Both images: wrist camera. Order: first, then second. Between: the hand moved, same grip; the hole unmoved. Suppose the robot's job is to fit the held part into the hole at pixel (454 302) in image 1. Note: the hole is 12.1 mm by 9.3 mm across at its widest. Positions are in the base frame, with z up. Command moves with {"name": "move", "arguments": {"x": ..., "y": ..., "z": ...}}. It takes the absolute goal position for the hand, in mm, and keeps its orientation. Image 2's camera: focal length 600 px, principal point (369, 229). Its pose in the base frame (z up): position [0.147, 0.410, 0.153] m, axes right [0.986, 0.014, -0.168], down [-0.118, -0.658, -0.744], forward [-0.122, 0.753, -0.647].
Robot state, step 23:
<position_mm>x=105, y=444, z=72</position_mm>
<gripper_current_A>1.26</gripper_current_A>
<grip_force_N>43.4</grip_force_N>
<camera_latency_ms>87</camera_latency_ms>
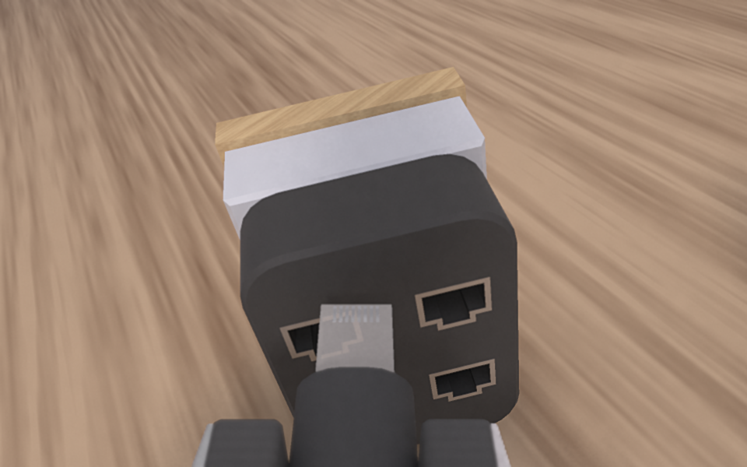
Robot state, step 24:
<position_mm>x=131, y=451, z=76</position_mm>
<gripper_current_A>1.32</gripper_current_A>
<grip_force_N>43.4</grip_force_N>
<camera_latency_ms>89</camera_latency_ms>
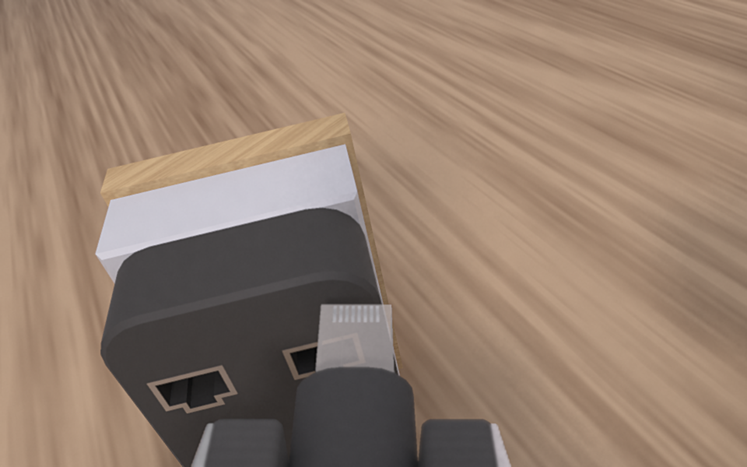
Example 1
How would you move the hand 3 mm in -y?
{"name": "move", "arguments": {"x": 131, "y": 448, "z": 76}}
